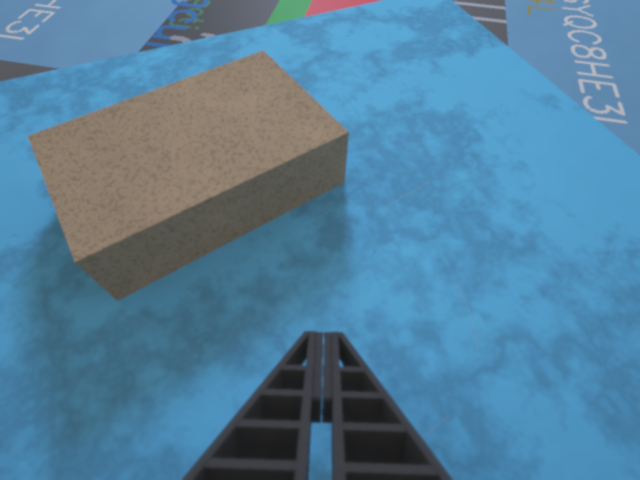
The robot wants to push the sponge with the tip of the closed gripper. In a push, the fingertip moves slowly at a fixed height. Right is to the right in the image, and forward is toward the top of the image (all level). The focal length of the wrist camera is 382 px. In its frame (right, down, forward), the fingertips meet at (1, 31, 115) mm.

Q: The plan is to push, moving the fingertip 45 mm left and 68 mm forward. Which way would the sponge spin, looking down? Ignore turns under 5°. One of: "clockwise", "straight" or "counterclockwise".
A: straight

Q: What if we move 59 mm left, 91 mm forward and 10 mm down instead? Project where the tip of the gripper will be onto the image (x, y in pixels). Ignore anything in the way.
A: (192, 152)

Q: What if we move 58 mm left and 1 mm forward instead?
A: (131, 338)

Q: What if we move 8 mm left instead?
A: (298, 341)

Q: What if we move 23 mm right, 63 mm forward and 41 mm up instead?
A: (398, 91)

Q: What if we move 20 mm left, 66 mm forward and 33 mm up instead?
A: (259, 108)

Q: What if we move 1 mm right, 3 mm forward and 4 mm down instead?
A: (327, 335)
